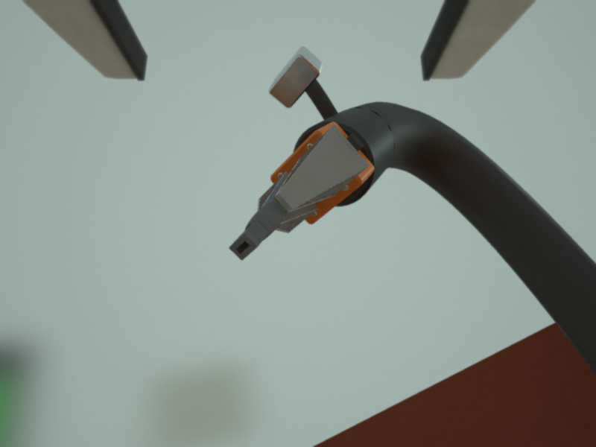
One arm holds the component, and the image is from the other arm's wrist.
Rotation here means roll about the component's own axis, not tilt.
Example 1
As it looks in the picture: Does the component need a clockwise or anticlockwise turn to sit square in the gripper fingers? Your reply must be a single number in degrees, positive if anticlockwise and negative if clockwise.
0
